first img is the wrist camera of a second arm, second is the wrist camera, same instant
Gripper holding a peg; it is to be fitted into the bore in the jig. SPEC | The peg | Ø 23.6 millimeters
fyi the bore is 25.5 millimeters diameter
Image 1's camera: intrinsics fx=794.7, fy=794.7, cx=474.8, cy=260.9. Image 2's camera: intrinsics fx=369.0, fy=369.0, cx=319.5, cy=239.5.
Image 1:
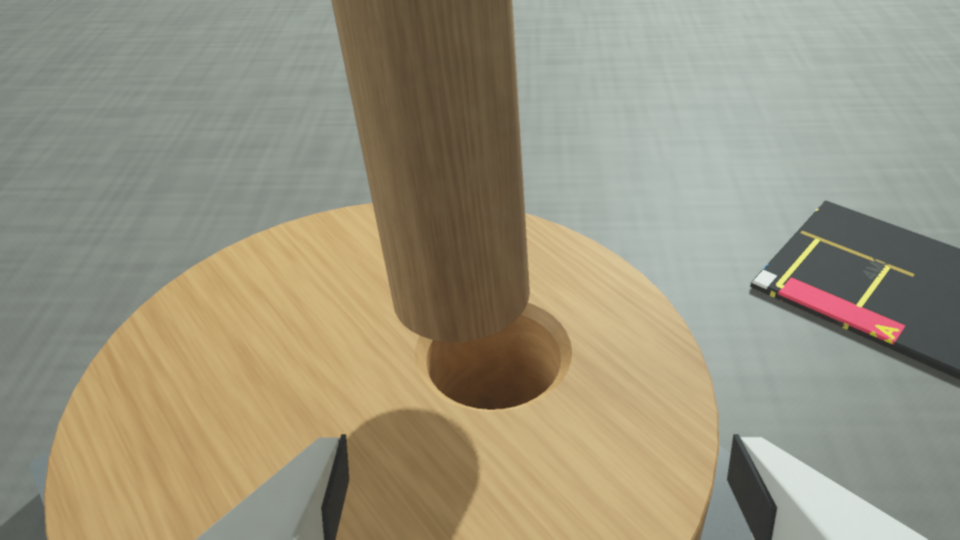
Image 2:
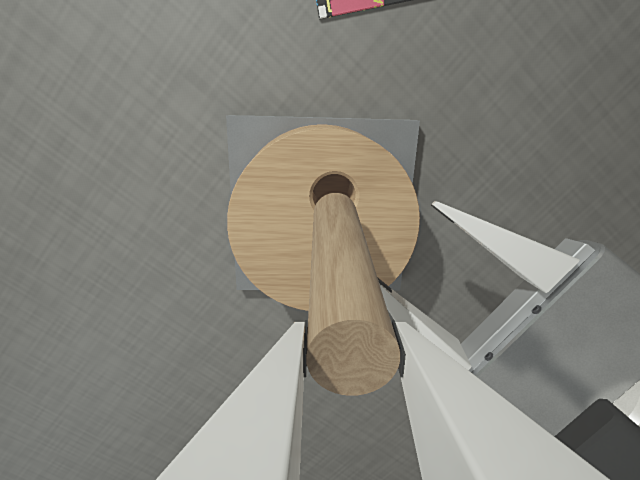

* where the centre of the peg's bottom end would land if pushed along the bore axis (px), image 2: (332, 205)
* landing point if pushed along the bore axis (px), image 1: (466, 361)
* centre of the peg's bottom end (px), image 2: (335, 213)
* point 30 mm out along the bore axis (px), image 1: (487, 221)

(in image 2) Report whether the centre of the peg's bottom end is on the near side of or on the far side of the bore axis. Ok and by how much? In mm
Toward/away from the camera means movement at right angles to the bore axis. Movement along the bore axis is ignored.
far side, 5 mm

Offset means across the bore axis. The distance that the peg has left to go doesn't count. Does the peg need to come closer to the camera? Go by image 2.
Yes.

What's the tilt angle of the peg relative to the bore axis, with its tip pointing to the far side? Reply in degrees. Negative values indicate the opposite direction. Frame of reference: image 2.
-0.4
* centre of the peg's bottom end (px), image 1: (461, 293)
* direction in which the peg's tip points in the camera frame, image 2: [0.00, -0.37, 0.93]

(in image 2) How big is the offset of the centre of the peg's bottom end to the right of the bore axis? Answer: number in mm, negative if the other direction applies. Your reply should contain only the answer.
-2

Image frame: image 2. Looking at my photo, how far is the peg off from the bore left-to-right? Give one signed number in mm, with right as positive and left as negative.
-2 mm
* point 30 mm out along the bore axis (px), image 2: (339, 210)
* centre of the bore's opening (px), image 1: (493, 349)
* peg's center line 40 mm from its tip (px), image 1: (433, 78)
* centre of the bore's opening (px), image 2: (334, 196)
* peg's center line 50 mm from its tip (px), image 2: (339, 250)

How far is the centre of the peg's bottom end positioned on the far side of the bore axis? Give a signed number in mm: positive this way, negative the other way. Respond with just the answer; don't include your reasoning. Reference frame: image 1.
-3

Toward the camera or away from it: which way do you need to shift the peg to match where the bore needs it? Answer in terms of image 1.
Away
